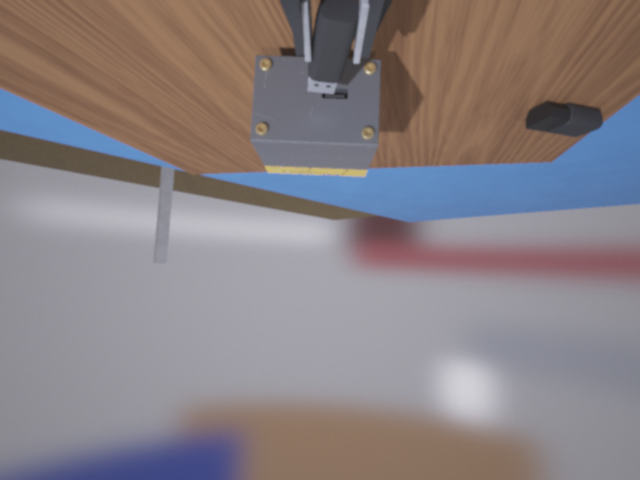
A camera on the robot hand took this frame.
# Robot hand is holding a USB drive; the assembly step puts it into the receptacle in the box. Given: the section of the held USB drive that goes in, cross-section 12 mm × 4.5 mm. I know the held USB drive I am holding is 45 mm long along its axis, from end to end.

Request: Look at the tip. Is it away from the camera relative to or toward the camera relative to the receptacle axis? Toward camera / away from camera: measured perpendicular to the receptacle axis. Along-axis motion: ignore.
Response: Toward
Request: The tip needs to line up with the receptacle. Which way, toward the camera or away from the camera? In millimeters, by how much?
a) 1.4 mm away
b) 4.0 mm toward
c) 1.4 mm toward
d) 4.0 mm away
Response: d
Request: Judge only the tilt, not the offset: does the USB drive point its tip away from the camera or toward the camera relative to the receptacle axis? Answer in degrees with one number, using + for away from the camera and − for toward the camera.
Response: -2.4
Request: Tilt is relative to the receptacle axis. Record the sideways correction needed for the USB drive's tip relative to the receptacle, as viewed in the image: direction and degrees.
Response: Right, 8.0°
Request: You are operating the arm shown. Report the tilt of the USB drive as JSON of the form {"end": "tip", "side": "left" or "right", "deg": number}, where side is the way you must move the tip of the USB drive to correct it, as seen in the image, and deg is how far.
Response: {"end": "tip", "side": "right", "deg": 8.0}
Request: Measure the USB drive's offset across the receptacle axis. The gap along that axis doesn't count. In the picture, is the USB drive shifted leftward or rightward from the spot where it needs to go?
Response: It's shifted leftward.
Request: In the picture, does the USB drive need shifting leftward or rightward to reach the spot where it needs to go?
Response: It needs shifting rightward.
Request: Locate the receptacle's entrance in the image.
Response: (334, 93)
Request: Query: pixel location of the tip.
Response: (320, 88)
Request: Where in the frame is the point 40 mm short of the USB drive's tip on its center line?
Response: (336, 20)
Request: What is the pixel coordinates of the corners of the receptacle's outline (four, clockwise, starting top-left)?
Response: (322, 87), (348, 88), (347, 99), (321, 98)
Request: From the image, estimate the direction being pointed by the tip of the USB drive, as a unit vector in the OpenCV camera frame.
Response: [-0.13, 0.12, 0.98]
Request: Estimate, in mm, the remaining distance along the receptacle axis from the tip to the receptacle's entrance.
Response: 11.7 mm
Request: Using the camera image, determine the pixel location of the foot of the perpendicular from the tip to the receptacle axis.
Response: (335, 80)
